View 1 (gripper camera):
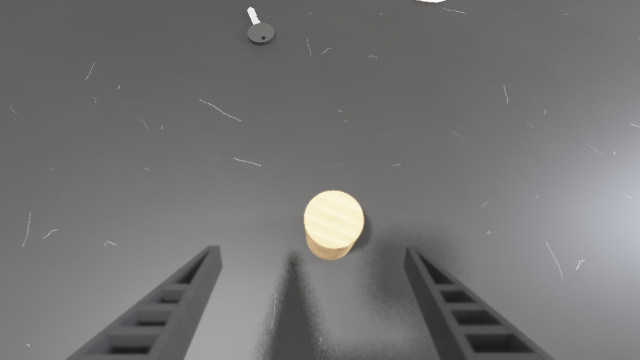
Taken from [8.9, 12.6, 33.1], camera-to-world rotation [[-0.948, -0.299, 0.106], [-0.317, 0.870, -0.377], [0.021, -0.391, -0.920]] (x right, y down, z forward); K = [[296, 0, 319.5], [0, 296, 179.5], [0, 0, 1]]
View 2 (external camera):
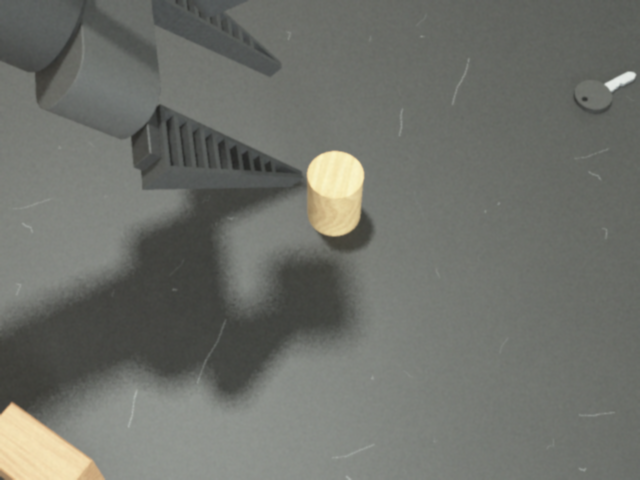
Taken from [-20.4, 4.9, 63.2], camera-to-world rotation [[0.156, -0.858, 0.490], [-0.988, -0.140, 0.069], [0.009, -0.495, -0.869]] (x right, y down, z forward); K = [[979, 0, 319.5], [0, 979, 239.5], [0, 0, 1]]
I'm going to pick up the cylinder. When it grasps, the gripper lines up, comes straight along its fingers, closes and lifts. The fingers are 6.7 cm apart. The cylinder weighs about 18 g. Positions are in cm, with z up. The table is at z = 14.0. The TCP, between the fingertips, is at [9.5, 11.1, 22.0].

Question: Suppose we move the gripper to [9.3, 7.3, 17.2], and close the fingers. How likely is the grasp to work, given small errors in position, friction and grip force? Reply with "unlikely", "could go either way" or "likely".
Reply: likely

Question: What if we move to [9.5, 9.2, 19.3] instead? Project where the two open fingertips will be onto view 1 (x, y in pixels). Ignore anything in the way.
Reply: [255, 227] and [396, 228]

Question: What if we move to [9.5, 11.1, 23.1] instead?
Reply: [212, 251] and [413, 252]
